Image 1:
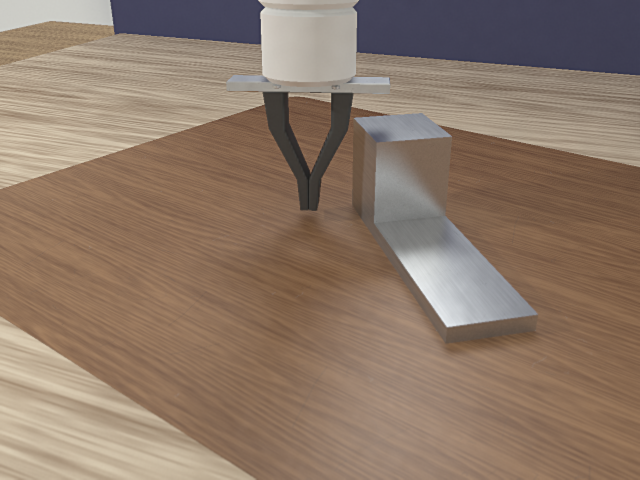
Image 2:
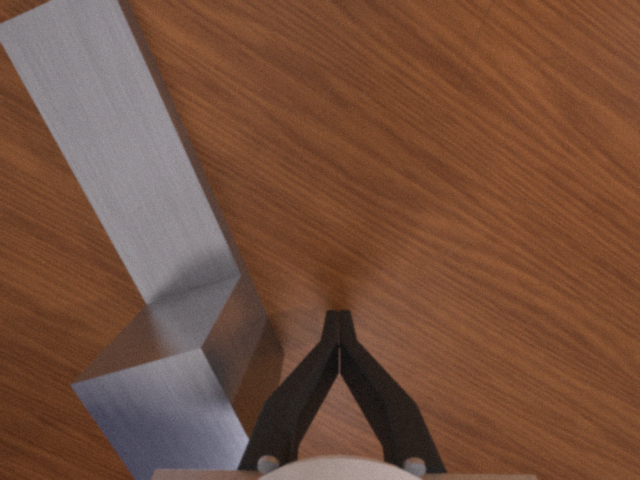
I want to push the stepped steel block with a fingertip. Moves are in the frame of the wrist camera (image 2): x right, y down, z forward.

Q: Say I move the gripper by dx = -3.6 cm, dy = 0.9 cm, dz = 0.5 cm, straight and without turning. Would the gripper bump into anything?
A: Yes.

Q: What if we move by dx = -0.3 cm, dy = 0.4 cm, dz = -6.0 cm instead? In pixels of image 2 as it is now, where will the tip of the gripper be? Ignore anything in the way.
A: (338, 391)

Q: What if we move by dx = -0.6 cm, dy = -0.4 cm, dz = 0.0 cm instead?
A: (325, 319)

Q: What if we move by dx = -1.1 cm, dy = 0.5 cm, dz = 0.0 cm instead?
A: (313, 338)

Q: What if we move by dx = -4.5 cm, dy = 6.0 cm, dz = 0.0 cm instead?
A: (237, 461)

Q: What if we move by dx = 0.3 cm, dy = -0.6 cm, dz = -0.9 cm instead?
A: (347, 318)
